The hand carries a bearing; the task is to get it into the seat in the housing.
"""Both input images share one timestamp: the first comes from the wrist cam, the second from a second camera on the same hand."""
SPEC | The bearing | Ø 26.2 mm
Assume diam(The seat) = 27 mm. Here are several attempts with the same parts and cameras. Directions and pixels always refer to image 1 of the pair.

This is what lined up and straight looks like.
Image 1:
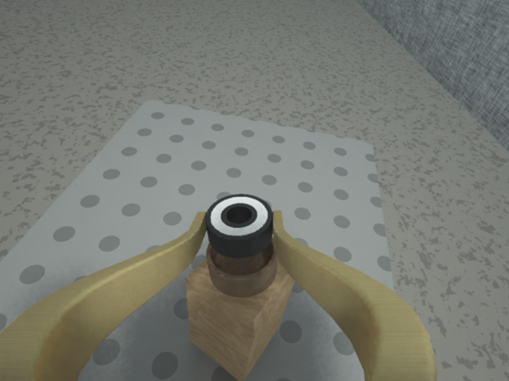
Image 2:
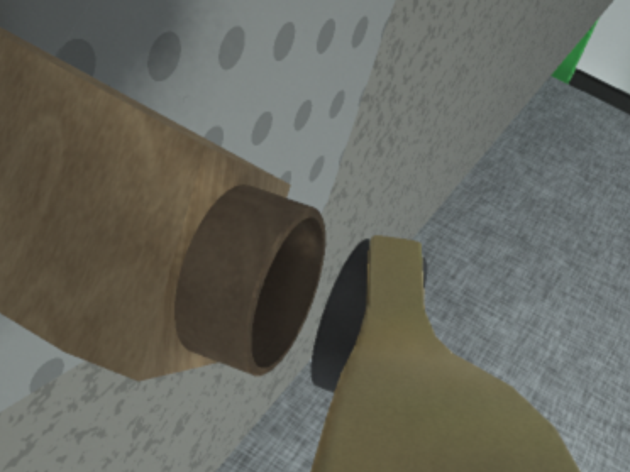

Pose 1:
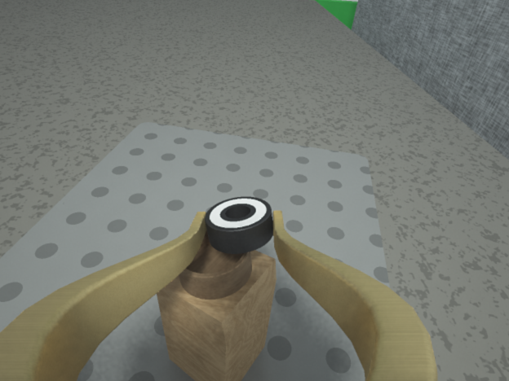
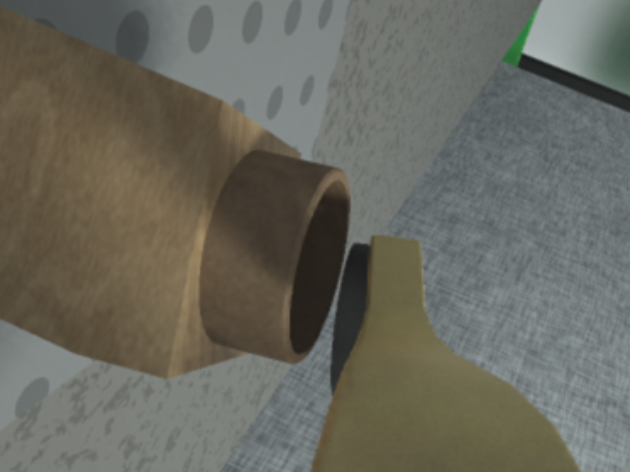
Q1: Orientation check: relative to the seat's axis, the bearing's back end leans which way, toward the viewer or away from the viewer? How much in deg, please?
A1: 7.4° away
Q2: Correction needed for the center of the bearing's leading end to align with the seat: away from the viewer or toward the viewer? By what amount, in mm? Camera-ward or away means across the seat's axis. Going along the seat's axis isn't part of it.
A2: 1.4 mm toward
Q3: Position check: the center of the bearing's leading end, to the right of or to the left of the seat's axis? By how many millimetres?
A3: 12.5 mm right
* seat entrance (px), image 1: [212, 248]
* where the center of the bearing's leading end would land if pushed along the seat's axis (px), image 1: [242, 240]

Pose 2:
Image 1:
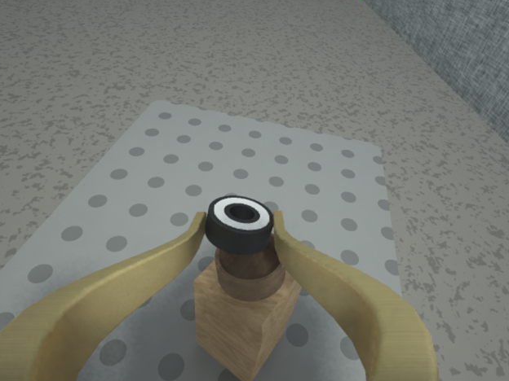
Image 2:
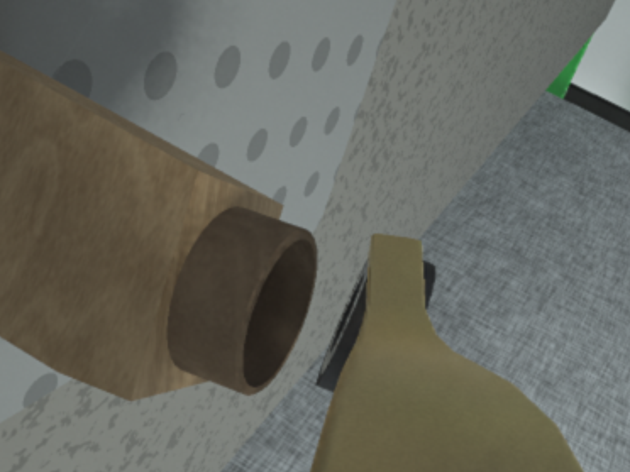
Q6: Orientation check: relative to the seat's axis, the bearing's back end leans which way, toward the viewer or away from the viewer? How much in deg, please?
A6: 9.3° away
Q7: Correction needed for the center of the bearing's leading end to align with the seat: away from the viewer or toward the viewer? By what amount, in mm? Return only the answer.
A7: 1.0 mm toward
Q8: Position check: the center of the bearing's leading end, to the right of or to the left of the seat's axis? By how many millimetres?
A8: 4.9 mm left
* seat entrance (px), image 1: [250, 253]
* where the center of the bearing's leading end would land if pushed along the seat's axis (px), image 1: [238, 252]

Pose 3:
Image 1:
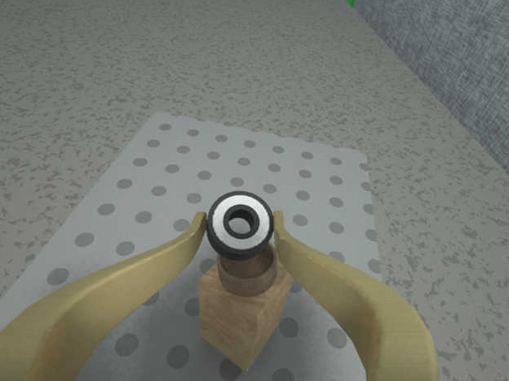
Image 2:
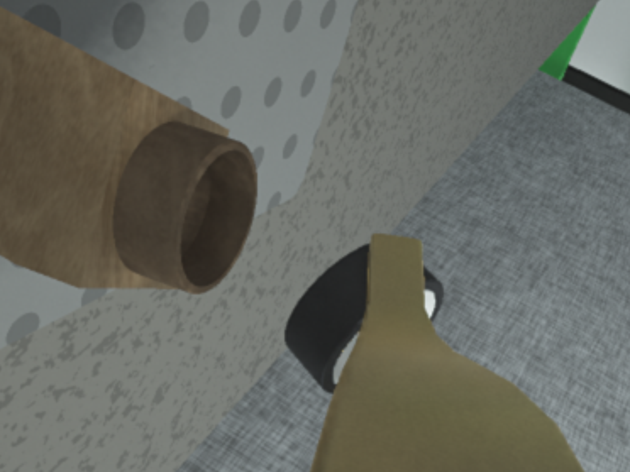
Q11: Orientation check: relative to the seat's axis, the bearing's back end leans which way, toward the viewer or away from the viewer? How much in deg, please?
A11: 27.3° toward
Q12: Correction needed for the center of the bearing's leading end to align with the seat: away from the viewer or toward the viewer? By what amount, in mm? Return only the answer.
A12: 11.4 mm away
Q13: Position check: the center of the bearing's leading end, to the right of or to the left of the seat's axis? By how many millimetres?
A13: 2.9 mm left
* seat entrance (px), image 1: [246, 256]
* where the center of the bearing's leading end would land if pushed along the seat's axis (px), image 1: [242, 275]
